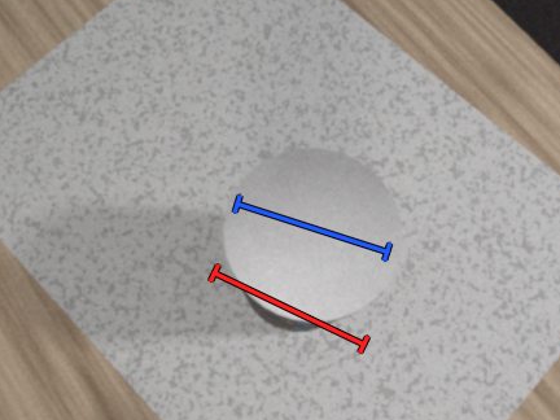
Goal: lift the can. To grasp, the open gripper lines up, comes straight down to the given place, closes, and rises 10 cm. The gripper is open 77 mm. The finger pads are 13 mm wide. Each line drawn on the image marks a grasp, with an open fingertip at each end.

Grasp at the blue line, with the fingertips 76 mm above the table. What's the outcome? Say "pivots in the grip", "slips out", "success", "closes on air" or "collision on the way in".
success
